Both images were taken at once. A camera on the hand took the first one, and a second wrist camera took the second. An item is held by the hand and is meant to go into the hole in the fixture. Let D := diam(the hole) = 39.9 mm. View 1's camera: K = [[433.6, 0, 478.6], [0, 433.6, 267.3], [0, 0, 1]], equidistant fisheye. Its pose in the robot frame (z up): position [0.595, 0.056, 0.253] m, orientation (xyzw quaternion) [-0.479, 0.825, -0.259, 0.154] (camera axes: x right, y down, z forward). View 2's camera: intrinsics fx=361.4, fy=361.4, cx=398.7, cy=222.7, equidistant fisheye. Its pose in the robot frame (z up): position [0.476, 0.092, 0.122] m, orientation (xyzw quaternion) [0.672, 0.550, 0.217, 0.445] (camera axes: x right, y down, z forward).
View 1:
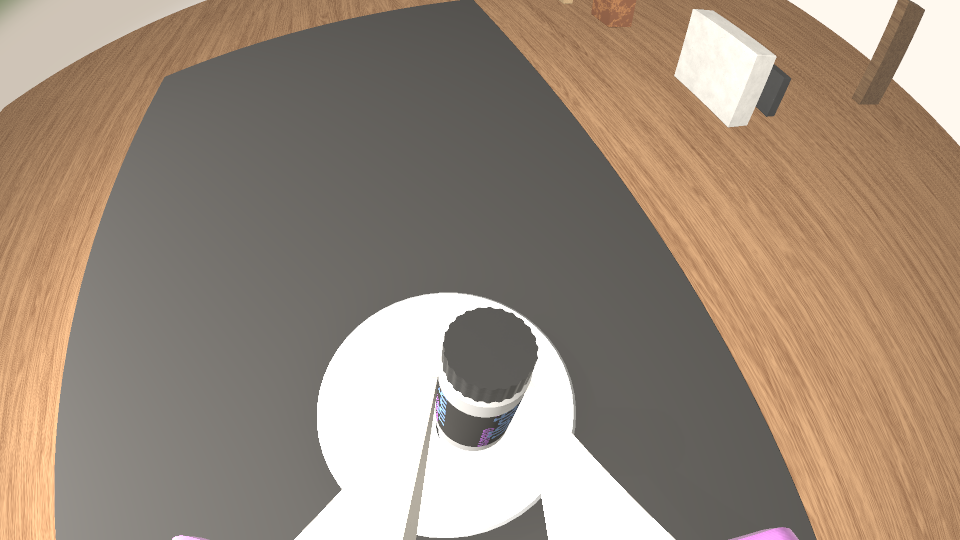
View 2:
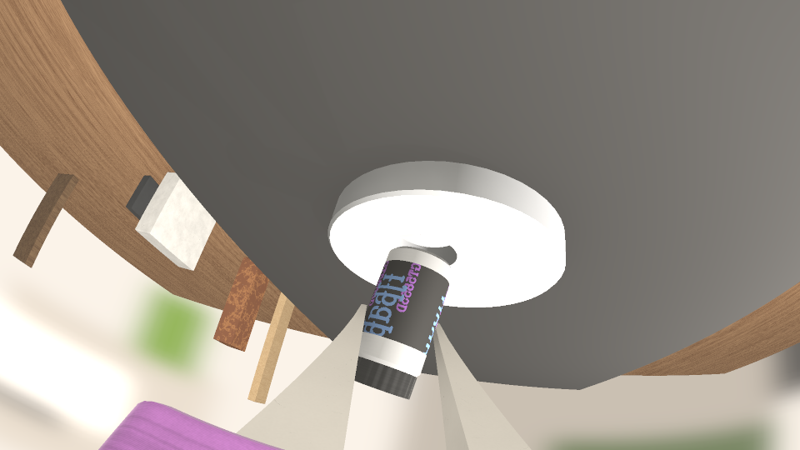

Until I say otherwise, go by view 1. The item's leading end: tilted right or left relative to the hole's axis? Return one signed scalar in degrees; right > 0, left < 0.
-7
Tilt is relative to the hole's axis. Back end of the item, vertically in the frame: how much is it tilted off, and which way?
6°, up
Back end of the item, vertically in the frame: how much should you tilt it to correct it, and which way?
6°, down
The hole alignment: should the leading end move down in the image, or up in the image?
Down
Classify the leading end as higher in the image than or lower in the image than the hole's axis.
Higher
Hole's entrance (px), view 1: (473, 422)
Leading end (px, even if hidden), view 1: (471, 417)
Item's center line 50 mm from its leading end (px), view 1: (483, 375)
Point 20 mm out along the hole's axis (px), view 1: (473, 411)
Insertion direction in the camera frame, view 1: [0.01, 0.57, 0.82]
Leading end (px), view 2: (421, 261)
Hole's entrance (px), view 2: (421, 252)
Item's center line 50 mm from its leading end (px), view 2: (391, 345)
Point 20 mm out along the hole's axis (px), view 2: (415, 285)
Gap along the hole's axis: 4.5 mm
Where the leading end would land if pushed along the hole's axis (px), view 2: (423, 254)
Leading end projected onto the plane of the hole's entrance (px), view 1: (471, 420)
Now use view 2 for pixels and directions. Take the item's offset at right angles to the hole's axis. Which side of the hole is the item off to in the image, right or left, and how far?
Right, 0.8 mm
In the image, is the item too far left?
No
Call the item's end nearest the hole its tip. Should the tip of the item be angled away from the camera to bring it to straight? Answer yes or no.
yes
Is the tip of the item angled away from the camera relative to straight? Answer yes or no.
no
